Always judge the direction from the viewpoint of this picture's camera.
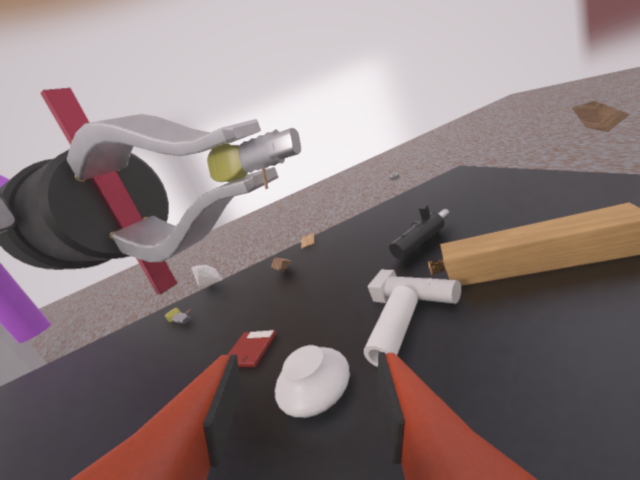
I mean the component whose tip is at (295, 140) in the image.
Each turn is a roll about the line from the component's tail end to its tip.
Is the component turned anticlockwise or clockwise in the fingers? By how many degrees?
clockwise, 16 degrees
